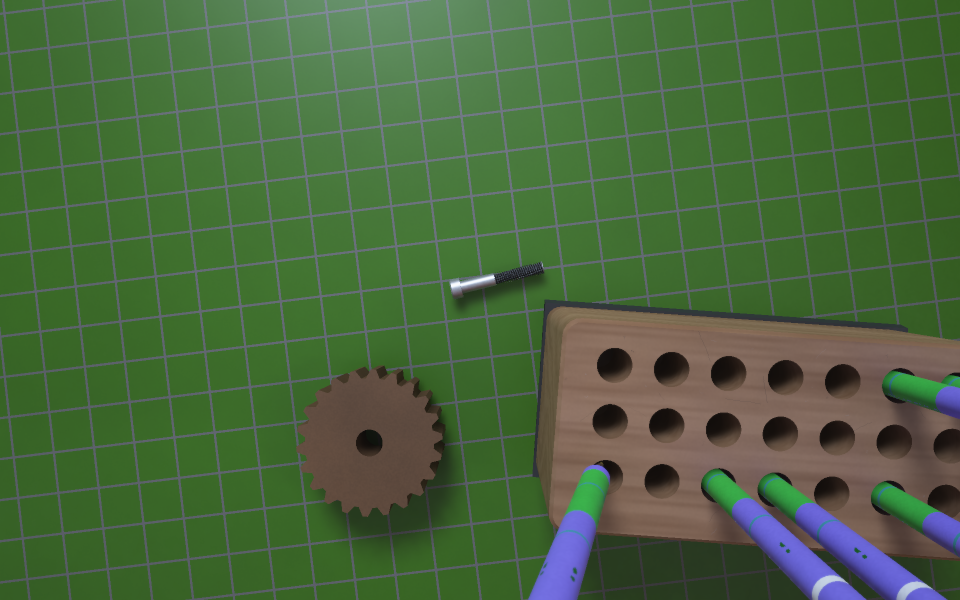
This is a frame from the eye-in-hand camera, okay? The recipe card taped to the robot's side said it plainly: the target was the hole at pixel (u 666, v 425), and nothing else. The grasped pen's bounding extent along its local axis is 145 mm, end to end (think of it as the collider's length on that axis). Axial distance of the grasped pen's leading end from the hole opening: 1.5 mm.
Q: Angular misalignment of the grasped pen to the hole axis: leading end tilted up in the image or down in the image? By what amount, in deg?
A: 1 deg down
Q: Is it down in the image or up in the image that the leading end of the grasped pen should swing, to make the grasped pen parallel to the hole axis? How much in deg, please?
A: 1 deg up
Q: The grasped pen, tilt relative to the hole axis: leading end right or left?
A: Right
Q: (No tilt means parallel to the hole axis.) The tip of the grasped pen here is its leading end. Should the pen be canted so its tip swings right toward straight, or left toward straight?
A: Left
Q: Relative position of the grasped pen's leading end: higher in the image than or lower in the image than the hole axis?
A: Lower
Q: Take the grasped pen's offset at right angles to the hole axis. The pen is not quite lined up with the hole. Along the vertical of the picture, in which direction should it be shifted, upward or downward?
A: Upward
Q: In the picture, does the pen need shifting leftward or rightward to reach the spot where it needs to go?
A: It needs shifting rightward.
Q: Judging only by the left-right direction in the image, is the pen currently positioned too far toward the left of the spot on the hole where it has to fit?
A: Yes
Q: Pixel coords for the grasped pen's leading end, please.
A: (601, 463)
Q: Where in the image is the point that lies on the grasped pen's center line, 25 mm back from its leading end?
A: (592, 488)
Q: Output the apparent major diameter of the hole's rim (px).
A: 36
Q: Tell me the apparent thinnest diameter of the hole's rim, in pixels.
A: 35
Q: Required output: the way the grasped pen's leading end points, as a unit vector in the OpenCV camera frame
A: [0.26, -0.04, 0.97]
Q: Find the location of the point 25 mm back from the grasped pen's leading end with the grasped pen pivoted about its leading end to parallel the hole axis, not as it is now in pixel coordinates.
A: (616, 490)
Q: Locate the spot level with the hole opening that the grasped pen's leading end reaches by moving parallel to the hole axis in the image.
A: (600, 462)
